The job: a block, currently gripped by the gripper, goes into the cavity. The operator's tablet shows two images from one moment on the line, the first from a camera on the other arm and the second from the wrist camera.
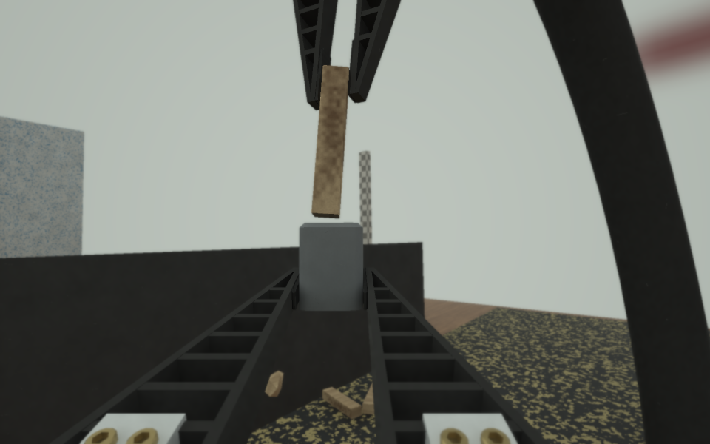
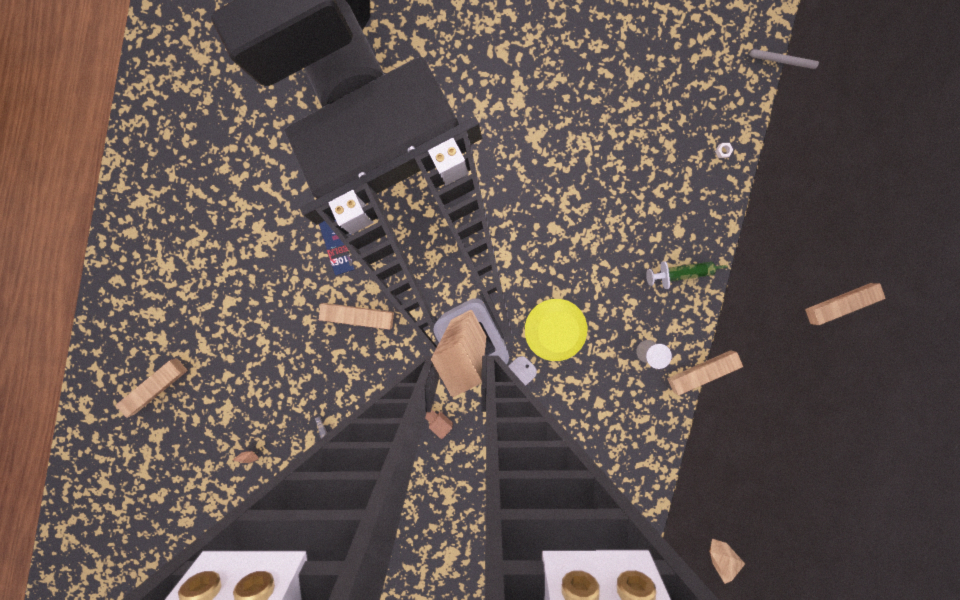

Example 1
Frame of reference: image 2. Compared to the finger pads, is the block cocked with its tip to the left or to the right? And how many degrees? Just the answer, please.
Right, 1 degree
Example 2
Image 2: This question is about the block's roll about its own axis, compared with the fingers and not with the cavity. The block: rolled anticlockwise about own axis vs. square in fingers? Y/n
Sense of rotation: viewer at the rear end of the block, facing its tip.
Yes
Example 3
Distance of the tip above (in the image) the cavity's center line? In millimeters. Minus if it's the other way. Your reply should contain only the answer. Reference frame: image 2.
7.1
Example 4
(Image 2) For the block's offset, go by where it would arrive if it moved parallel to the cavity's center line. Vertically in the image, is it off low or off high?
High
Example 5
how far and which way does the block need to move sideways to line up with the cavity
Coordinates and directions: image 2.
4.4 mm right
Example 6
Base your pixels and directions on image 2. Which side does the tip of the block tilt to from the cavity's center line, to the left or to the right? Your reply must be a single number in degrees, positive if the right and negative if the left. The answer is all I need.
2
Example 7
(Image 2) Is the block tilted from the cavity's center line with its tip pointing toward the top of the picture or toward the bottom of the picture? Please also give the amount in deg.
Up, 5 degrees
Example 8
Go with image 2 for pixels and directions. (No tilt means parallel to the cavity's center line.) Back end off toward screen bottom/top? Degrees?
Toward screen bottom, 5°
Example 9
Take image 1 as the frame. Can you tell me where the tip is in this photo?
(326, 215)
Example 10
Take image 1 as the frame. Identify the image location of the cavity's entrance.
(326, 224)
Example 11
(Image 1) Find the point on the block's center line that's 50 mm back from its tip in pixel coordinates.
(333, 115)
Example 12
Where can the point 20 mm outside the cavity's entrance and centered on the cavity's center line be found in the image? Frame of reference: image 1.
(326, 184)
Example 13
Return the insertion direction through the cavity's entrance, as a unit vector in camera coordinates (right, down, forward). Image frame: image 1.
[0.00, 1.00, -0.05]
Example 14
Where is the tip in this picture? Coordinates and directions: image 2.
(468, 329)
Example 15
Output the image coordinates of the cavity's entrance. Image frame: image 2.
(477, 341)
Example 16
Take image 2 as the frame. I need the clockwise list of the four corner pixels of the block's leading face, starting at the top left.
(449, 320), (471, 309), (487, 337), (465, 348)
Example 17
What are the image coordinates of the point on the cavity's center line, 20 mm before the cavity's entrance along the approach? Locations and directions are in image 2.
(476, 348)
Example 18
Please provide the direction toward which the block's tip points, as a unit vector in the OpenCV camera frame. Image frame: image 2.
[0.04, -0.15, 0.99]
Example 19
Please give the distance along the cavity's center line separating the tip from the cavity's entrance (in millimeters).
3.6 mm
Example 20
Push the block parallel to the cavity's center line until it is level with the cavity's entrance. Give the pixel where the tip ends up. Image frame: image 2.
(468, 328)
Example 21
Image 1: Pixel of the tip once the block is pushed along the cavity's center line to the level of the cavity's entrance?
(326, 223)
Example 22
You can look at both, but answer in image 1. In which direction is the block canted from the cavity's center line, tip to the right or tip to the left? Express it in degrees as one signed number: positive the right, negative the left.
-4
